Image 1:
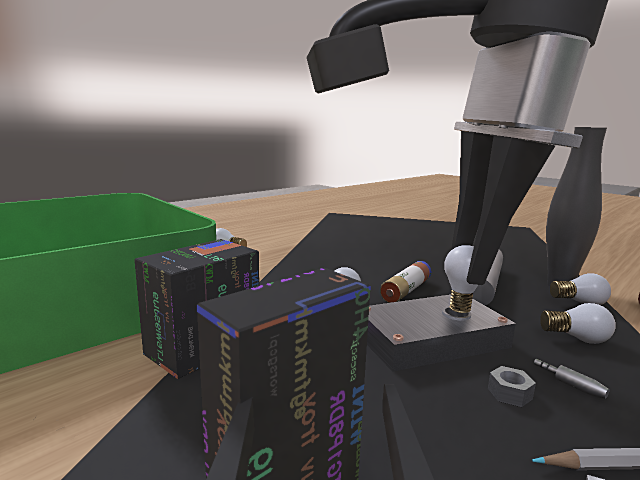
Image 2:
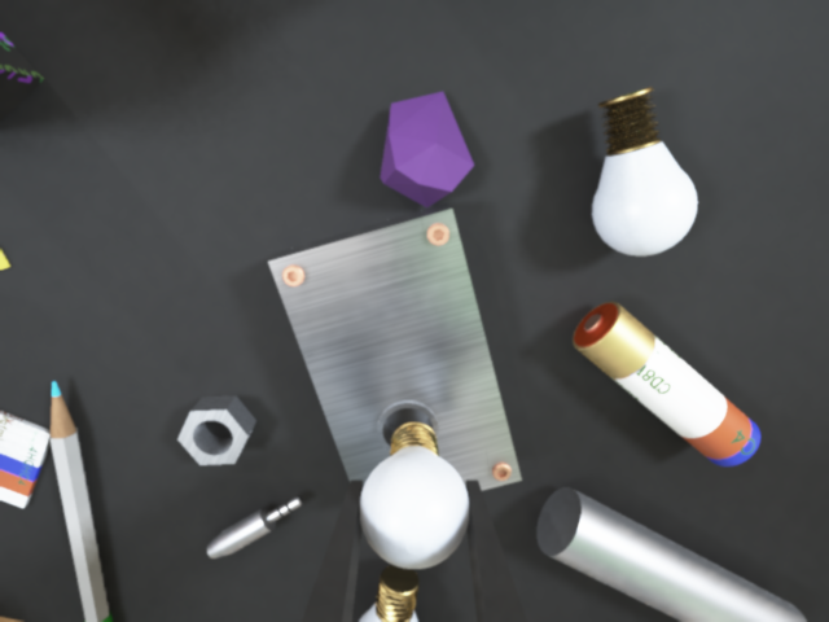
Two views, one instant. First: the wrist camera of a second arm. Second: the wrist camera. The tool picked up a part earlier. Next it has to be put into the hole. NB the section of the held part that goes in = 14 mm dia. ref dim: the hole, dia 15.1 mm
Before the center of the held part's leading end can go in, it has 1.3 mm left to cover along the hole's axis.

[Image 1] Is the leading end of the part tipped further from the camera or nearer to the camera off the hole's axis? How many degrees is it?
2° further
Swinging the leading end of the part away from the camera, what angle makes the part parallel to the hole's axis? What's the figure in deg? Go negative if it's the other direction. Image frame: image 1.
-2
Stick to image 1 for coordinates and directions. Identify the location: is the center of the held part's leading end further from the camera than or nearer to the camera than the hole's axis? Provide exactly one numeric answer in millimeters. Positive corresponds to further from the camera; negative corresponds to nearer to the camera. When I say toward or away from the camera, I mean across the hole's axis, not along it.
3.0
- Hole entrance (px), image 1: [456, 311]
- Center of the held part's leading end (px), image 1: [460, 308]
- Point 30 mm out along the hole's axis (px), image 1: [462, 268]
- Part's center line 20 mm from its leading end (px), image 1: [463, 280]
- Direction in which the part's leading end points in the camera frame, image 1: [-0.02, 0.95, 0.30]
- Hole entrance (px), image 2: [407, 430]
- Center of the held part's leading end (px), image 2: [414, 441]
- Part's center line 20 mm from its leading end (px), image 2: [414, 482]
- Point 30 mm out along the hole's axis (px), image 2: [409, 494]
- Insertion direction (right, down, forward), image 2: [-0.03, -0.28, 0.96]
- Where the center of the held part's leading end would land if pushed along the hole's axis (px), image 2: [414, 439]
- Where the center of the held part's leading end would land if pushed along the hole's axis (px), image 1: [459, 310]
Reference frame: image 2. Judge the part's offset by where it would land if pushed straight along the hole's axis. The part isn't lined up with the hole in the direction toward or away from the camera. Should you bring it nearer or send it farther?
Nearer
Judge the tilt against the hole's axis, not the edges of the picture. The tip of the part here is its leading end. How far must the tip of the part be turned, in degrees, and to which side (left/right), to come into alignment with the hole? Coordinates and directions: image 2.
2 degrees, left
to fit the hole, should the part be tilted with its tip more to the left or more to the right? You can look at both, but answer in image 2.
left
